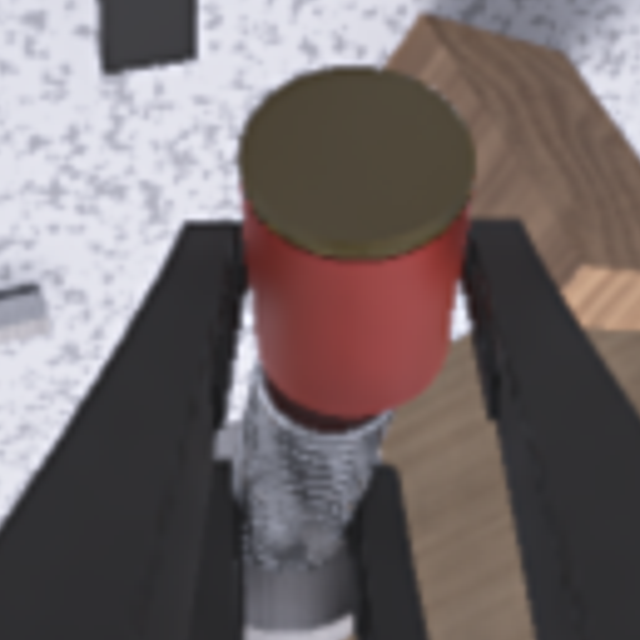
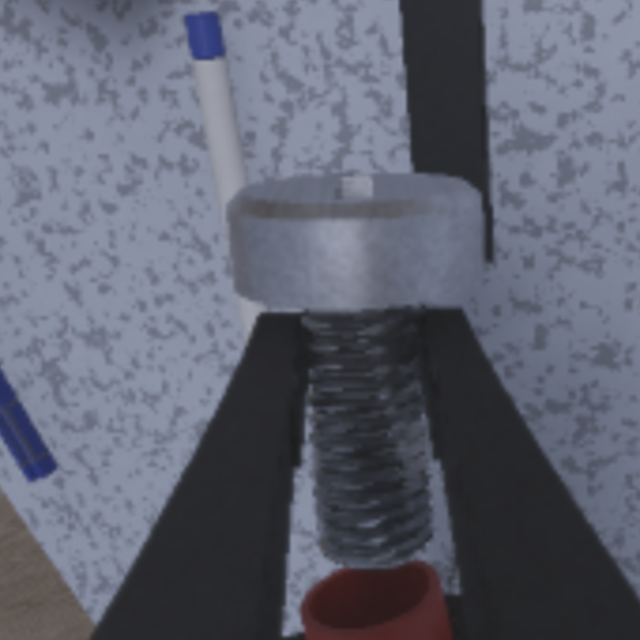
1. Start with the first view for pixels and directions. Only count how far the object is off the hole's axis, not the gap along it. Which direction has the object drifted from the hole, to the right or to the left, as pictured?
It has drifted to the left.

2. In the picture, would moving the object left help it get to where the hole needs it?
No

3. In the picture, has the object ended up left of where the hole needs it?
Yes

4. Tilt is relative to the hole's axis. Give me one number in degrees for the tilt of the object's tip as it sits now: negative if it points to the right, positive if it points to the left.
-8°

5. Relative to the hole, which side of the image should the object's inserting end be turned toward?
Left
